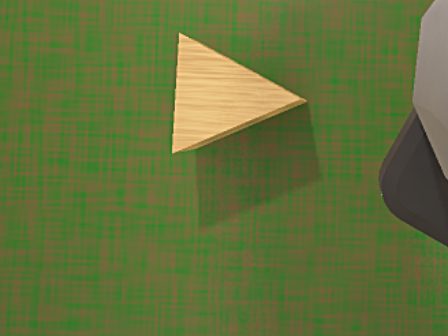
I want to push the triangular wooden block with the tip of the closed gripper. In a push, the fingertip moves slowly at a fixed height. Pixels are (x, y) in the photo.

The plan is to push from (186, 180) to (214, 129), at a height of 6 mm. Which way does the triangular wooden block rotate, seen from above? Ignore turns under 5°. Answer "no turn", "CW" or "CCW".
CW
